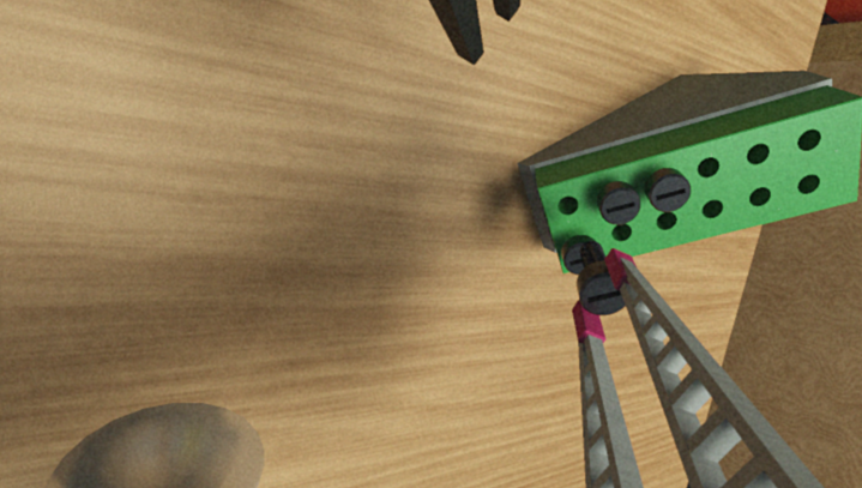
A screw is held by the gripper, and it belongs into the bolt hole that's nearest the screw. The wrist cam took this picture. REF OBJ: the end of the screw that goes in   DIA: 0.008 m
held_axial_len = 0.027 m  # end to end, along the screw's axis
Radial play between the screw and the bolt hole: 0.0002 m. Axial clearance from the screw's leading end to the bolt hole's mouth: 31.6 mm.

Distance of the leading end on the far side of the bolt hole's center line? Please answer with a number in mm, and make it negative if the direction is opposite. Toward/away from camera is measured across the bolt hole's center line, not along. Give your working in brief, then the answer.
Leading end at x=591, y=250, bolt hole at x=568, y=205
Gap along the axis ≈ 31.6 mm
Pushed straight in, it lands at x=578, y=210
Its miss has a component of 7.2 px away from the camera
Scale that way ≈ 2.25 px/mm
Offset = 7.2 / 2.25 = 3.2 mm
Final answer: 3.2

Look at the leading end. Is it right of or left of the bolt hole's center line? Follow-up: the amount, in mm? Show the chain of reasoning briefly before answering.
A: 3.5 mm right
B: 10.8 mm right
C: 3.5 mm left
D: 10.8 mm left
Leading end at x=591, y=250, bolt hole at x=568, y=205
Gap along the axis ≈ 31.6 mm
Pushed straight in, it lands at x=578, y=210
Its miss has a component of 9.0 px right
Scale that way ≈ 2.54 px/mm
Offset = 9.0 / 2.54 = 3.5 mm
Final answer: A

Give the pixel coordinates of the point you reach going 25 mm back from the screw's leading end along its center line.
x=604, y=292

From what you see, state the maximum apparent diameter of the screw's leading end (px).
23 px

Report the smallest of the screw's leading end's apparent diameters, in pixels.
19 px

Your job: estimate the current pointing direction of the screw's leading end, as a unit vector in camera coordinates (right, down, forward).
[0.01, -0.46, 0.89]

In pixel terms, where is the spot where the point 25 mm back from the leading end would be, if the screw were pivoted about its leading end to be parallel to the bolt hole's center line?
x=604, y=293

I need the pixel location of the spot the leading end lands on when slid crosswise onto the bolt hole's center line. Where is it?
x=578, y=245
